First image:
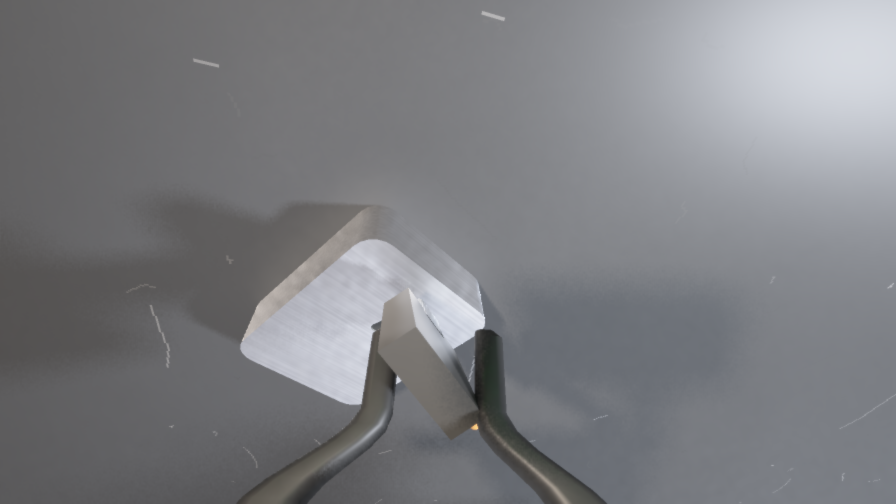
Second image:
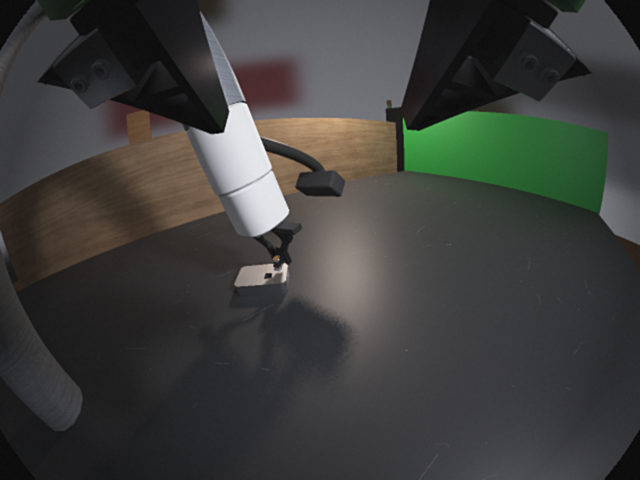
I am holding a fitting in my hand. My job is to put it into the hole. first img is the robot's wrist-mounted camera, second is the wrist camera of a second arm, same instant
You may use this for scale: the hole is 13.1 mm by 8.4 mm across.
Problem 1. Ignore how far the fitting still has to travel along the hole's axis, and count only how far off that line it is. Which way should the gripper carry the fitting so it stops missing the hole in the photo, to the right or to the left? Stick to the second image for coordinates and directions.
It should carry it to the left.
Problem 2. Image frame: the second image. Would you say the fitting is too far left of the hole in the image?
No
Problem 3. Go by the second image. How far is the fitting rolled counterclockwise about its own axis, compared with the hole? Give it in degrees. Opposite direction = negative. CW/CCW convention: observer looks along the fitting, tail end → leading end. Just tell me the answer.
-13
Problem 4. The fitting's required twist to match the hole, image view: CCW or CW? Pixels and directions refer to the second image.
CCW
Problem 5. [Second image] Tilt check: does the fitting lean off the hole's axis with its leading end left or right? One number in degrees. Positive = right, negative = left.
-21
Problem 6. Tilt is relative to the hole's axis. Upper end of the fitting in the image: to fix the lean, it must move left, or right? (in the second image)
left
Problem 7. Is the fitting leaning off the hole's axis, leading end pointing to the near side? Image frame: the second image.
Yes
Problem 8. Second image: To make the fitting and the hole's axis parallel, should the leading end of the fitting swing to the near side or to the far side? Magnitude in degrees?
7° to the far side
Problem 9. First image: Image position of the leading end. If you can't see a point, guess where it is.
[418, 317]
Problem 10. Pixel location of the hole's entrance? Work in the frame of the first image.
[397, 331]
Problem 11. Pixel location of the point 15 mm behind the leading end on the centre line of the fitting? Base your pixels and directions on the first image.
[425, 347]
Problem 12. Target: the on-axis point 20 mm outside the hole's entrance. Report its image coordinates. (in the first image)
[394, 395]
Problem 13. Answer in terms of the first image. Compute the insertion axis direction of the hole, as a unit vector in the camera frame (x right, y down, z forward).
[-0.06, -0.62, 0.78]
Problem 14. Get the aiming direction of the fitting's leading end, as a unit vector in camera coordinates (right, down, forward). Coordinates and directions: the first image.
[-0.18, -0.29, 0.94]
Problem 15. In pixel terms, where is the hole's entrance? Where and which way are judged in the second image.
[268, 275]
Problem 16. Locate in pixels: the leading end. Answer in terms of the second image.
[277, 269]
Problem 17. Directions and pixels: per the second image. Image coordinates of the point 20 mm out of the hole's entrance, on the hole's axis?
[264, 260]
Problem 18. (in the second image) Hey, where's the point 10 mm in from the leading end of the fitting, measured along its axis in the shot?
[279, 261]
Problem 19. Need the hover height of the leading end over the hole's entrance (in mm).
4.8
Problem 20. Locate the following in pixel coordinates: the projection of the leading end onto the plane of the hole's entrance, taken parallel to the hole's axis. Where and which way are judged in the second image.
[278, 273]
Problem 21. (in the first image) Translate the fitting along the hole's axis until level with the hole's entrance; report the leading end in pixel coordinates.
[418, 303]
